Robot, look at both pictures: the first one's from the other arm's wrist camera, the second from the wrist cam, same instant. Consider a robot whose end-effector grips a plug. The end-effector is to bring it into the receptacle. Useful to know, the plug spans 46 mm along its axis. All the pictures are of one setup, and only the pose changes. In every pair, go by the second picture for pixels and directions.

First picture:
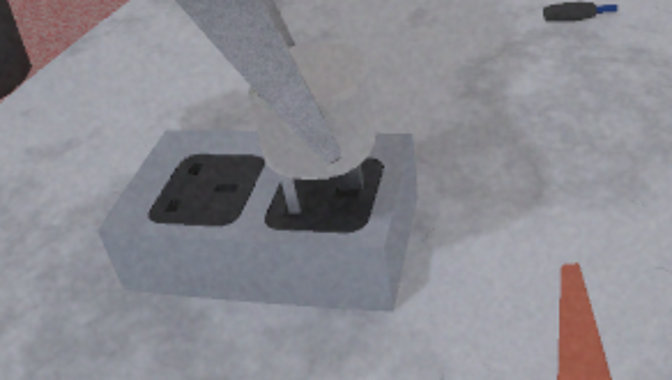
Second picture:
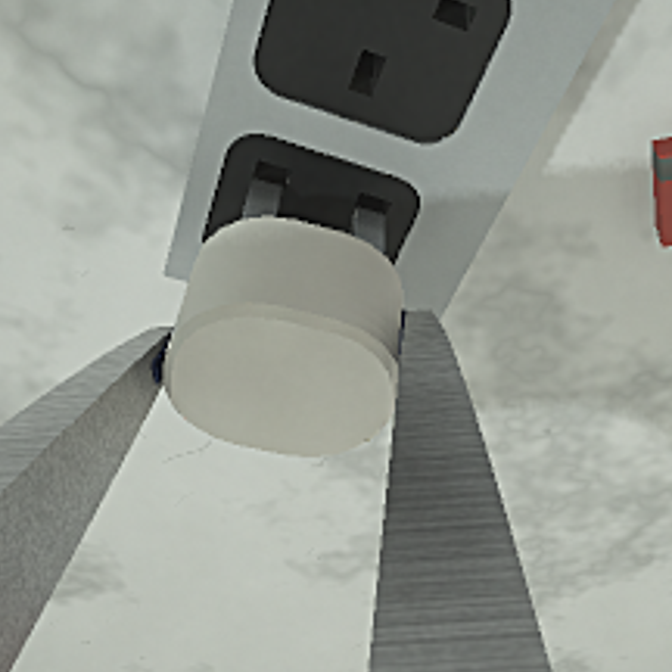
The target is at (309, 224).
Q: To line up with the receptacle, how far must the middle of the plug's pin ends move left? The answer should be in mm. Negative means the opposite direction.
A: -0.2
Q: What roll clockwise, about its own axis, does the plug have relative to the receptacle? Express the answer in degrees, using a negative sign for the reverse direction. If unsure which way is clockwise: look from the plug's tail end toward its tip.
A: -3
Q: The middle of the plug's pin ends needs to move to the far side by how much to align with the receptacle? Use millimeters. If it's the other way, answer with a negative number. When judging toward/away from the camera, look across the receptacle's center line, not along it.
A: -2.0
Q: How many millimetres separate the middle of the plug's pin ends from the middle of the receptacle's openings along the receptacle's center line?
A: 2.2 mm

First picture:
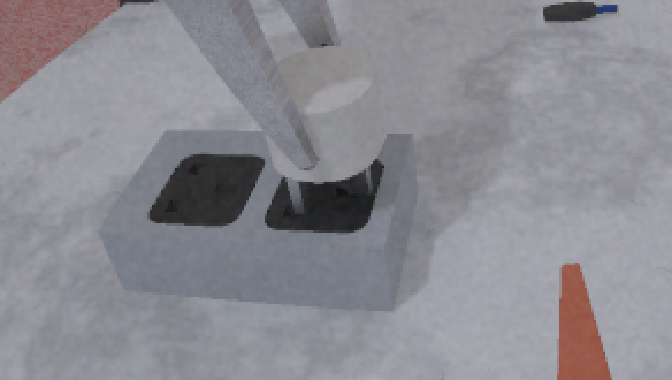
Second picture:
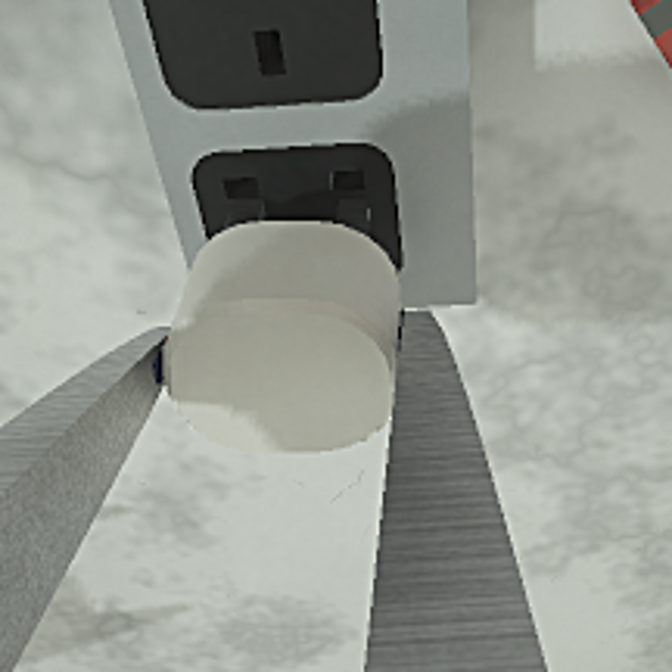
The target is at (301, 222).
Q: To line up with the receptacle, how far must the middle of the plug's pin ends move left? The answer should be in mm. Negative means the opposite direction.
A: 1.6
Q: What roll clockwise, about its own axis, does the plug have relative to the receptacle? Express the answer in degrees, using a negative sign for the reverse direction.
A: 4
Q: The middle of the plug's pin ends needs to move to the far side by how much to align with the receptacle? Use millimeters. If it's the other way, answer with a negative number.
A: -4.9
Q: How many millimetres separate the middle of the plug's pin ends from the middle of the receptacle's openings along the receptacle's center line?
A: 0.5 mm

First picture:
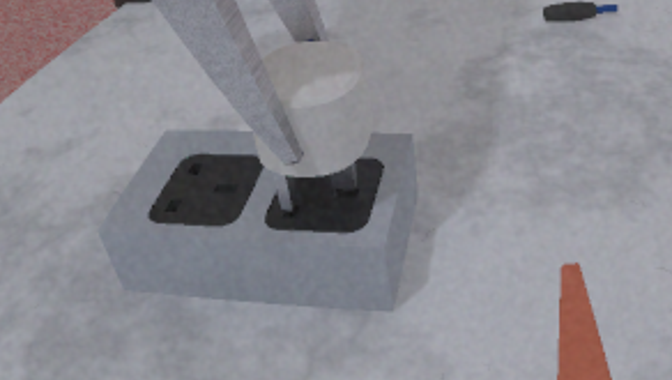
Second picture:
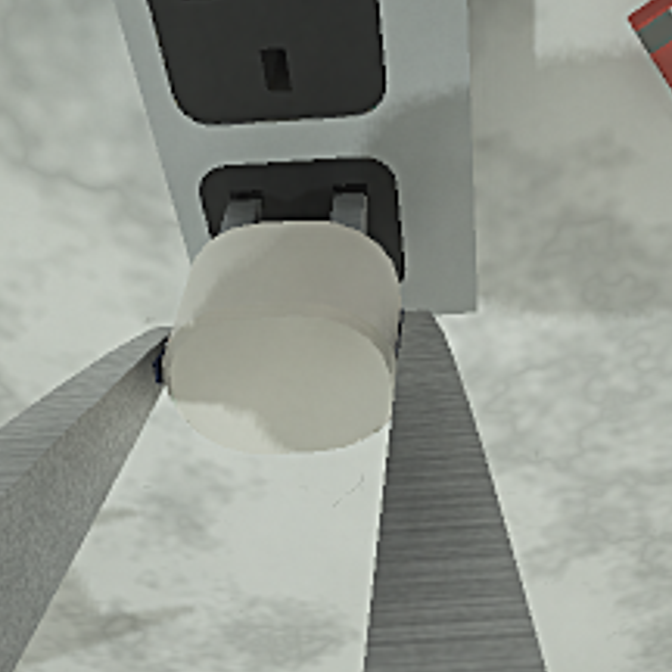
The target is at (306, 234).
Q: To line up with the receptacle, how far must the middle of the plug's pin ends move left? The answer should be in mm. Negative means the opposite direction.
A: 0.0
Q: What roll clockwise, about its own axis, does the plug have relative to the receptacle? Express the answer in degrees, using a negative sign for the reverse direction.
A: 0
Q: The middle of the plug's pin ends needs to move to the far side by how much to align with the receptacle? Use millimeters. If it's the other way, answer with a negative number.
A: 0.0
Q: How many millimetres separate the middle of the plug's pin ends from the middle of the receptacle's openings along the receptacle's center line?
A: 2.6 mm

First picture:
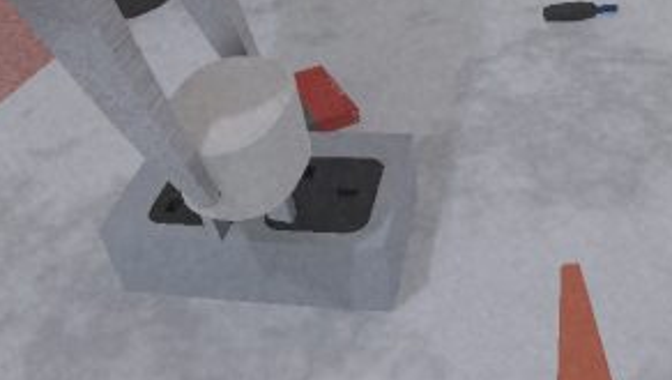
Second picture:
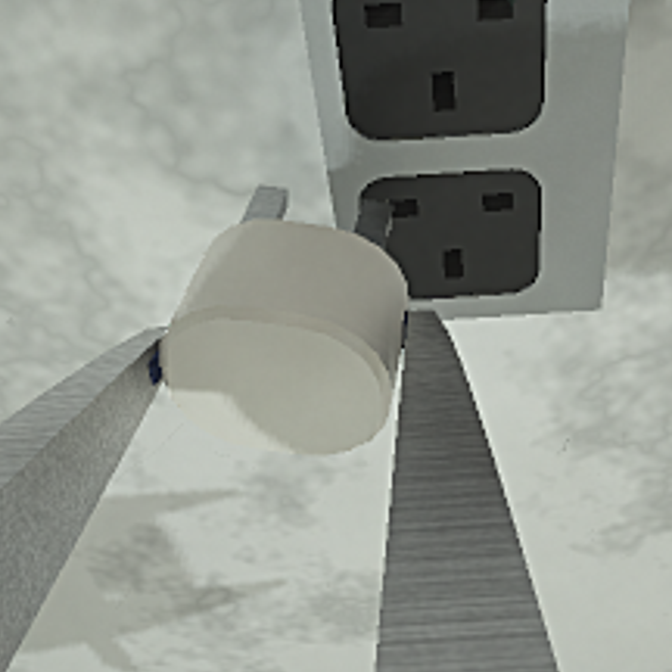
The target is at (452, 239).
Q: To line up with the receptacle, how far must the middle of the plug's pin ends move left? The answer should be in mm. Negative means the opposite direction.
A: -28.6
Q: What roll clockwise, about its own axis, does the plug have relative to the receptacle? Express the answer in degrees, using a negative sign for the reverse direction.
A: 9
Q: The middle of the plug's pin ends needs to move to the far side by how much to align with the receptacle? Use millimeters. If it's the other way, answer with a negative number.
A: 9.5
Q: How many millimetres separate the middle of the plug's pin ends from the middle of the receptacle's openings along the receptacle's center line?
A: 12.8 mm
